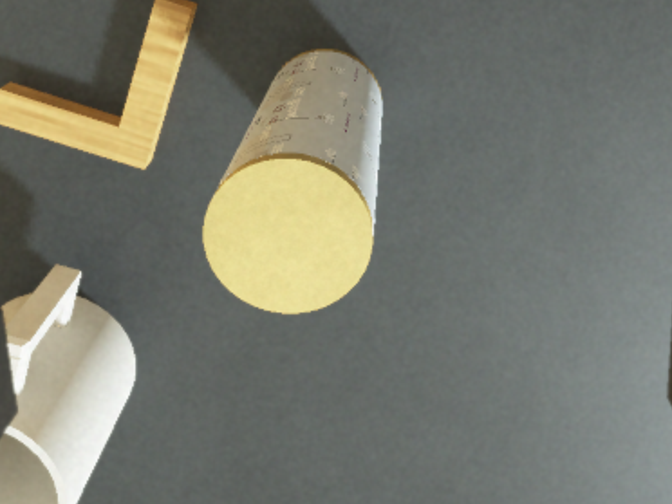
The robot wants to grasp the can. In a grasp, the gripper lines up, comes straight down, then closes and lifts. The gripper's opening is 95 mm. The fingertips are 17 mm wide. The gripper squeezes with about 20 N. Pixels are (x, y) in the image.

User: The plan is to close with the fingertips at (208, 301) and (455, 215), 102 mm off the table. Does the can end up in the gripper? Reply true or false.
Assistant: false
